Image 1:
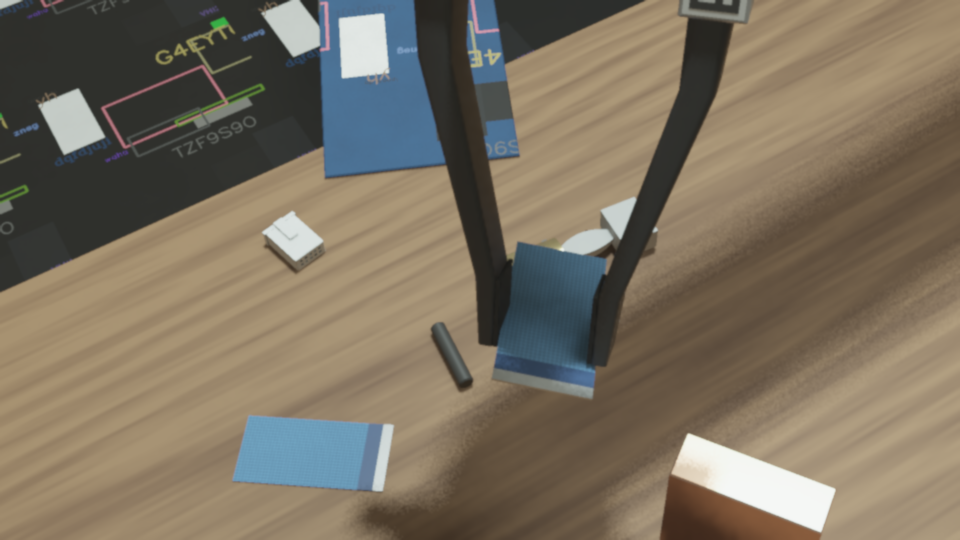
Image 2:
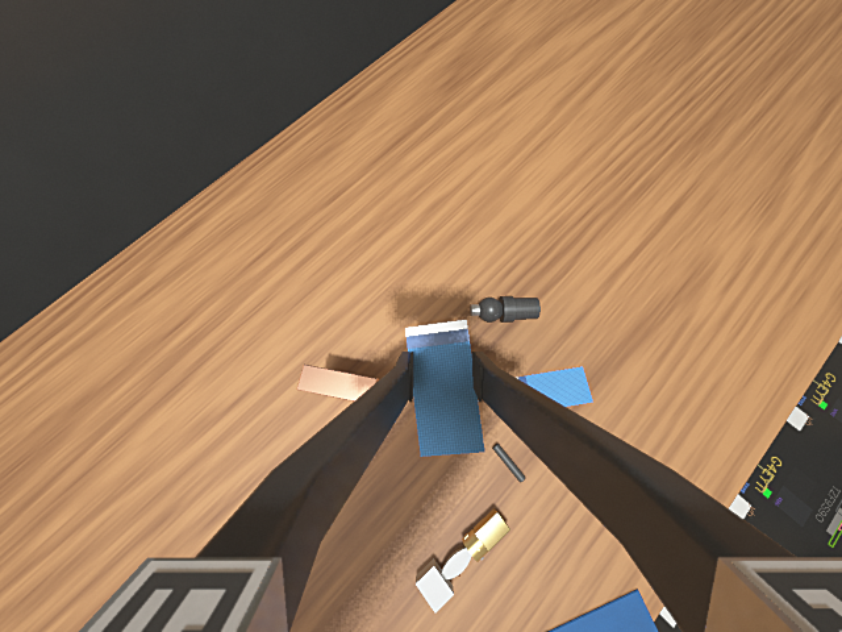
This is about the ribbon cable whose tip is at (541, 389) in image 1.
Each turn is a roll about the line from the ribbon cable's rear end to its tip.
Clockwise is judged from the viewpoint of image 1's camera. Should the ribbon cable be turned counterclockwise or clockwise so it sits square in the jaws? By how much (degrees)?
10° counterclockwise
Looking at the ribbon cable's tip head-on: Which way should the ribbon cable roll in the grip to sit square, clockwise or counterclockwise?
Counterclockwise
